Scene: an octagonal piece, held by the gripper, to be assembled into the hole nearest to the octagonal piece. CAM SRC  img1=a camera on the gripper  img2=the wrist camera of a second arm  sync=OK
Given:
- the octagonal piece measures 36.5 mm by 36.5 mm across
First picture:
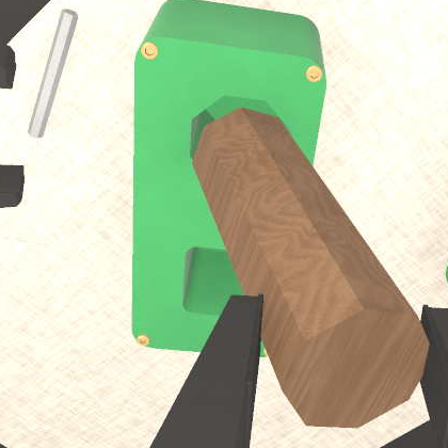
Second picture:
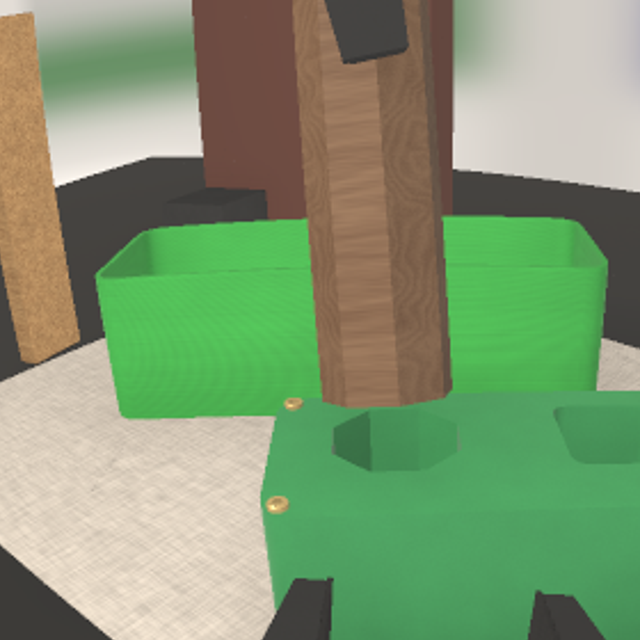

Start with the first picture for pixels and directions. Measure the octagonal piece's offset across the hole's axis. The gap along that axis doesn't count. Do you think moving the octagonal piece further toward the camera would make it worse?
Yes
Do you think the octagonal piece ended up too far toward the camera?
Yes
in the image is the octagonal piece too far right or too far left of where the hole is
too far right
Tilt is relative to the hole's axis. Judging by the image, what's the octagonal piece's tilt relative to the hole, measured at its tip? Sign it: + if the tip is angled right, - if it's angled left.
-16°
